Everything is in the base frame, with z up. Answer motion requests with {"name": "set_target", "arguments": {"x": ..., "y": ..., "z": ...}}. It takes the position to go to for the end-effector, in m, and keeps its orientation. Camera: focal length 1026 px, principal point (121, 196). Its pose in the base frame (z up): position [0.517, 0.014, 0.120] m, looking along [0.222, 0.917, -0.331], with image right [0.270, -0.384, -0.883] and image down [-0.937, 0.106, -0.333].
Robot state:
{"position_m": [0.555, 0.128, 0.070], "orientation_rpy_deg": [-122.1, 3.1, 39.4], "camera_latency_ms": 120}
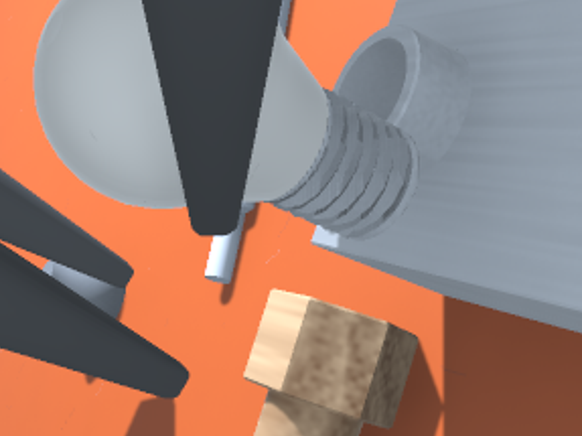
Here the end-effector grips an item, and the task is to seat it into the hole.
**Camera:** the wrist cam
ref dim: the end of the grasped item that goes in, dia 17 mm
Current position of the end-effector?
[0.555, 0.128, 0.070]

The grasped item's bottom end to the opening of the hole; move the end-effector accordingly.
{"name": "set_target", "arguments": {"x": 0.573, "y": 0.142, "z": 0.066}}

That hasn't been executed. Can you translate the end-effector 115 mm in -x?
{"name": "set_target", "arguments": {"x": 0.440, "y": 0.128, "z": 0.070}}
